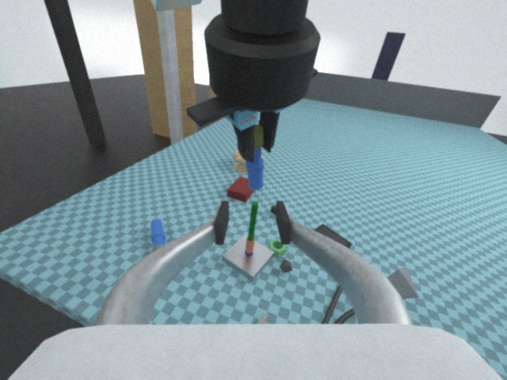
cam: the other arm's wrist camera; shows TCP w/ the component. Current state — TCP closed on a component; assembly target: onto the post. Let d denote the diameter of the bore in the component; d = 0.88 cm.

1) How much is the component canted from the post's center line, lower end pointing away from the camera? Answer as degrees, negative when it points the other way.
14

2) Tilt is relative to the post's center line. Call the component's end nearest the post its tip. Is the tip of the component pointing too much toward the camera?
No

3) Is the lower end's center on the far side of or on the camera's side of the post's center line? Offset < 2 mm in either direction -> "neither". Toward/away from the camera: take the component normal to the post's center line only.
far side

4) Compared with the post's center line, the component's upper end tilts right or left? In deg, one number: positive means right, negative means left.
-8

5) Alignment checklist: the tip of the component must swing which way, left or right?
left
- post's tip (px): (255, 203)
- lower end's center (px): (256, 184)
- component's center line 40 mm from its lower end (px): (254, 159)
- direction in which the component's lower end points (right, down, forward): [0.07, 0.69, 0.72]
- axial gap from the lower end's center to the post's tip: 26 mm
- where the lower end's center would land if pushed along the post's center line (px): (254, 201)
